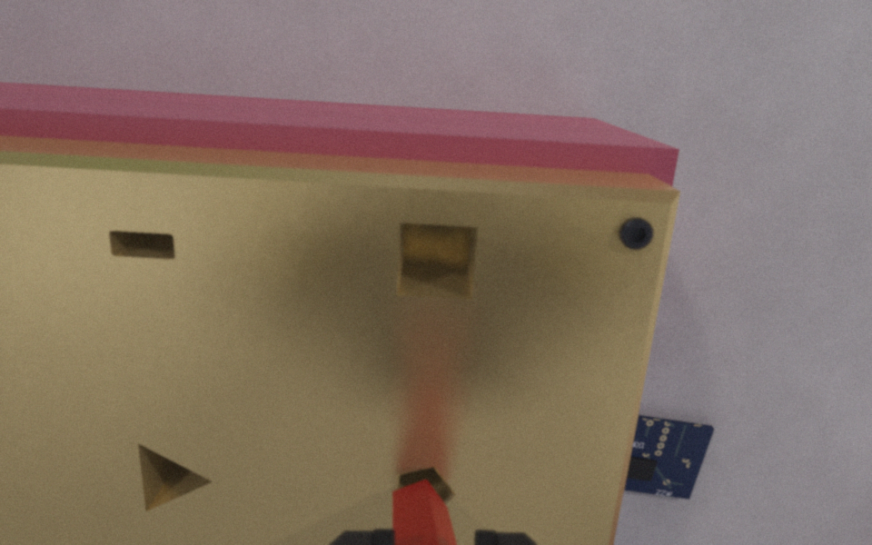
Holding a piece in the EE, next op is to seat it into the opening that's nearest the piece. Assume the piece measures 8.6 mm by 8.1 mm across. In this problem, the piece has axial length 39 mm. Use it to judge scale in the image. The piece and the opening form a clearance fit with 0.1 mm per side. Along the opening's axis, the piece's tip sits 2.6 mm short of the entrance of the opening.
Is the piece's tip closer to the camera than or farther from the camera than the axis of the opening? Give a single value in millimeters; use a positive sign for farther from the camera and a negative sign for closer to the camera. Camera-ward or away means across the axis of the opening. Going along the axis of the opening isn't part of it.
0.6
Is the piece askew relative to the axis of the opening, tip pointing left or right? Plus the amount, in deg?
4° left
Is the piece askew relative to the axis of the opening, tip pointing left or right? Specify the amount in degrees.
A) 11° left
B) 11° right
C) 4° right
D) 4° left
D
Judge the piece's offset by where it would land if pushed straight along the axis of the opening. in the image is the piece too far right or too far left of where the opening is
too far left
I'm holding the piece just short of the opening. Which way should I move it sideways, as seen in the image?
Right.
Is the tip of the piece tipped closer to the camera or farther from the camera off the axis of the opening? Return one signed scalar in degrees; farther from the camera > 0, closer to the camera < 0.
18
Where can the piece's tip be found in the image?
(417, 507)
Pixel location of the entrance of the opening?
(422, 492)
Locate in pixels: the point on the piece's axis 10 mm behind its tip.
(421, 537)
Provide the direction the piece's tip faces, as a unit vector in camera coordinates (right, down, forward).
[-0.08, -0.02, 1.00]
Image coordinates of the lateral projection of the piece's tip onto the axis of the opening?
(421, 504)
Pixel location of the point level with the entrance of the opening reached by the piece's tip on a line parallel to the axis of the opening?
(417, 495)
